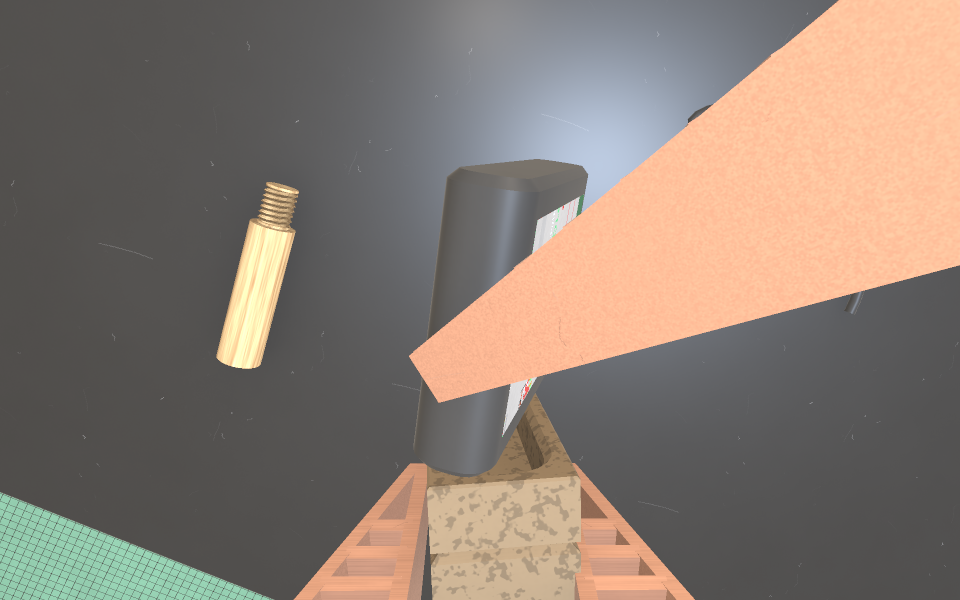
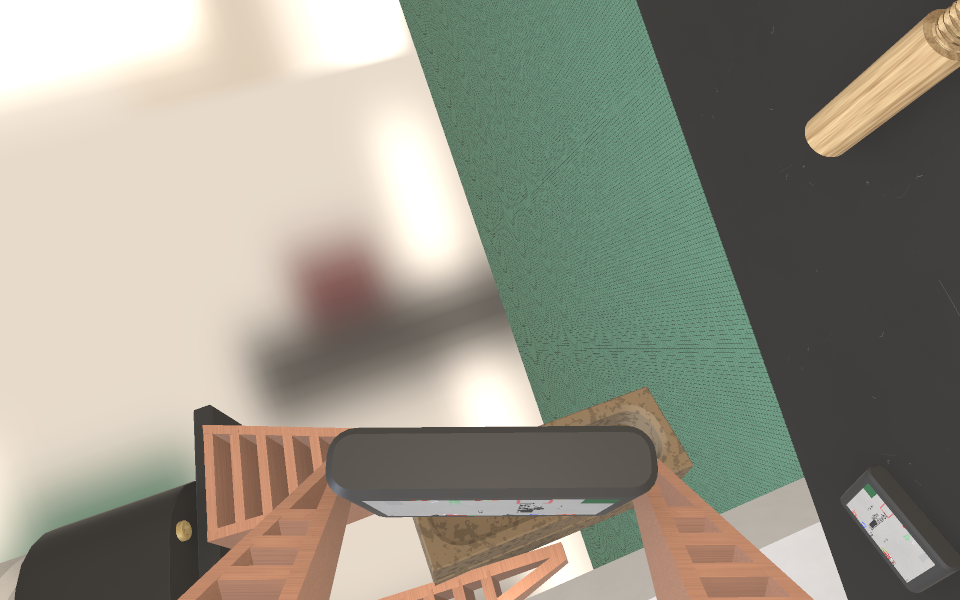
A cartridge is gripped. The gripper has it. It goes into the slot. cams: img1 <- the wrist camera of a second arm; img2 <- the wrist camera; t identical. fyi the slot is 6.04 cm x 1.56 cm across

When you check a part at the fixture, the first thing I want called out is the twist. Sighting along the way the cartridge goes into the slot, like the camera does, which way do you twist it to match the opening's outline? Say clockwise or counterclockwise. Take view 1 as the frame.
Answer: counterclockwise
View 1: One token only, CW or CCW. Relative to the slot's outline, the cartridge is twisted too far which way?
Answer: CW
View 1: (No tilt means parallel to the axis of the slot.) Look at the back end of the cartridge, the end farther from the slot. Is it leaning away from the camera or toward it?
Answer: Toward it
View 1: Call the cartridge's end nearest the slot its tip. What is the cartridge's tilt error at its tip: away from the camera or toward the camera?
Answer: The tip is off by 5° away from the camera.
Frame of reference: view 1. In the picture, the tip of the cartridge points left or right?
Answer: left
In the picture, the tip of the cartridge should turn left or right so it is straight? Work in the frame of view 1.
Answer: right
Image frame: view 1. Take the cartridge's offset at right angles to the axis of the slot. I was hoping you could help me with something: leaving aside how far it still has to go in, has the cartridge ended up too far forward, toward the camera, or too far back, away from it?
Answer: forward
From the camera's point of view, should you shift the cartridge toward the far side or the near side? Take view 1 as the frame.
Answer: The far side
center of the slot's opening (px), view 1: (483, 404)
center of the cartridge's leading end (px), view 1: (497, 398)
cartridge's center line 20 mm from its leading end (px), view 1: (514, 289)
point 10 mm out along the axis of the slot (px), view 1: (482, 356)
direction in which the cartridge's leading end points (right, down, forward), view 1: [-0.14, 0.95, 0.26]
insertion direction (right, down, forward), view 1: [0.03, 0.98, 0.18]
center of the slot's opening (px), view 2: (549, 470)
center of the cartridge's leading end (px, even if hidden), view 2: (491, 489)
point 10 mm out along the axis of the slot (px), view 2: (554, 455)
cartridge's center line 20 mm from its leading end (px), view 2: (491, 477)
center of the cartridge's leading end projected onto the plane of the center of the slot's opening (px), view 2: (490, 498)
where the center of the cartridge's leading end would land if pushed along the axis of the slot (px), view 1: (498, 434)
